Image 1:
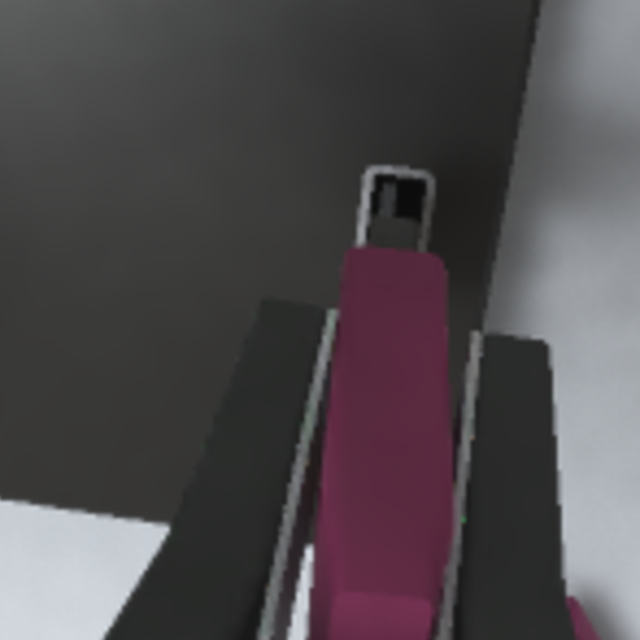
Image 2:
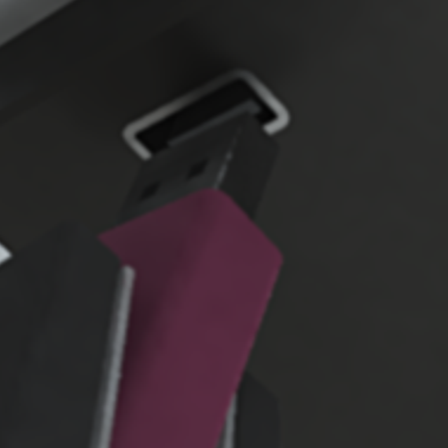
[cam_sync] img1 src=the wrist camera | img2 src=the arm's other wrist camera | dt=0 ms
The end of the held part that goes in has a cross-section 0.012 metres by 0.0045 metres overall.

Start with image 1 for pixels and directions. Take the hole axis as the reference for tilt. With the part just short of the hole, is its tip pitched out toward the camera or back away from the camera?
Back away from the camera

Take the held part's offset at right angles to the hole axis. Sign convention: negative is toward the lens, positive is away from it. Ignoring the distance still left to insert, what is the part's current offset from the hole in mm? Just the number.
2

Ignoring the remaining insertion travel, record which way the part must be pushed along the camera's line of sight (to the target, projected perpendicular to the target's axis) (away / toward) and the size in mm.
Toward, 2 mm

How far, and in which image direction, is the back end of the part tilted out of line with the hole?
2° to the right

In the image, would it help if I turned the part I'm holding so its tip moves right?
Yes

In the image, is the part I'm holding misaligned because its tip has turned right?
No
